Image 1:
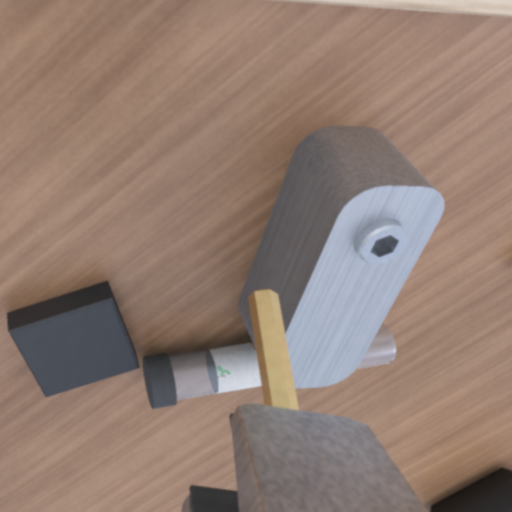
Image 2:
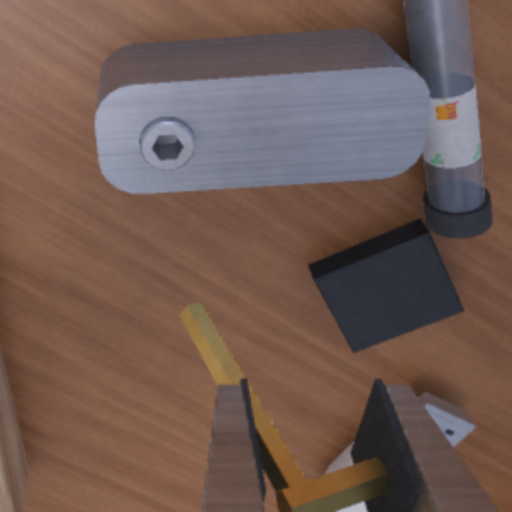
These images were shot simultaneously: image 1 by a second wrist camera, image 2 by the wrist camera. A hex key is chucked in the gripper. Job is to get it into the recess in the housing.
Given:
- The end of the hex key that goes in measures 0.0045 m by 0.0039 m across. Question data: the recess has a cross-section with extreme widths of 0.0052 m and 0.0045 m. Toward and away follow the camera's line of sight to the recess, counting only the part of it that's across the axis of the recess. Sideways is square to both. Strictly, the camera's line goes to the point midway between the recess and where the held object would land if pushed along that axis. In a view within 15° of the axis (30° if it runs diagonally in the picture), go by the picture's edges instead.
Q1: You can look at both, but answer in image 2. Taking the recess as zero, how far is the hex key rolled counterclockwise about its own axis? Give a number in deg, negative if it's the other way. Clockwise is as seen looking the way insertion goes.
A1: -5
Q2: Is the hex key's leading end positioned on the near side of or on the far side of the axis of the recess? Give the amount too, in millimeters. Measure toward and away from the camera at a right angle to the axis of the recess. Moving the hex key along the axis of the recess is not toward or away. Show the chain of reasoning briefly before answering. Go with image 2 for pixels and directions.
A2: Image 2: tip at (191, 311), recess at (167, 147)
Image 1: tip at (262, 294), recess at (384, 246)
Let g be the gap along the axis, d the offset away from image 2's camera, and s the offset to the right in image 2
s ≈ 0.9 mm
In image 2 it looks 26.7 mm out along the axis: 0.47 g + 0.88 d - 0.01 s = 26.7
In image 1 it looks -3.5 mm out along the axis: 0.79 g - 0.43 d + 0.43 s = -3.5
Solving: g = 9.0 mm, d = 25.6 mm
Final answer: 25.6 mm to the far side
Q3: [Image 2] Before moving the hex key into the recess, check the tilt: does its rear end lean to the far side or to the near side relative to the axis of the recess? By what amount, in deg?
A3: 7° to the far side
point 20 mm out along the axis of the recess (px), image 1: (453, 337)
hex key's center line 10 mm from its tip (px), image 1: (273, 357)
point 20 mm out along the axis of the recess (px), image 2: (175, 218)
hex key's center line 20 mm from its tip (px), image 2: (250, 413)
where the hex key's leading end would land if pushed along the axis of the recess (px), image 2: (187, 276)
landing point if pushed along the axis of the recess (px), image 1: (243, 255)
